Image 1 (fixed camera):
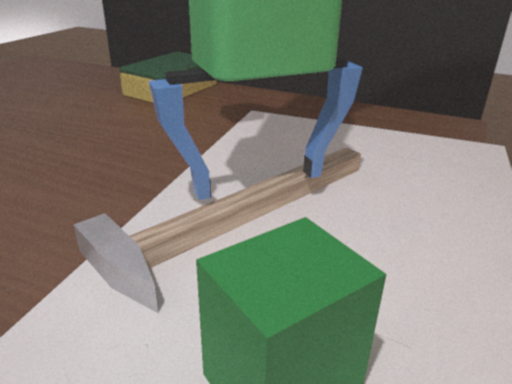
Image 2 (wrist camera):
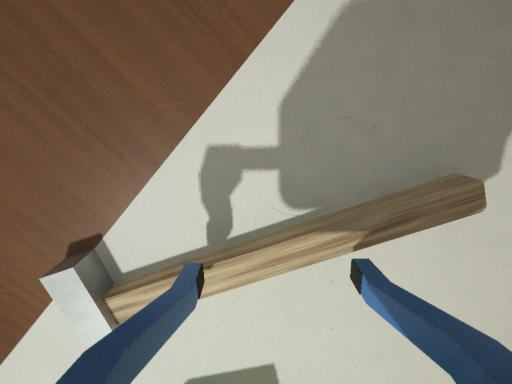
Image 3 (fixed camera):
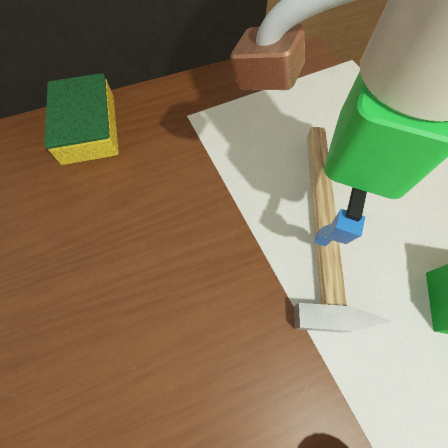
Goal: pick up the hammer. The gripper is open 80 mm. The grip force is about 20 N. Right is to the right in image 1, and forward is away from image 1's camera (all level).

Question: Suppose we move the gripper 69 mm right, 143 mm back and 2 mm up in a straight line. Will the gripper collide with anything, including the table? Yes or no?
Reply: Yes
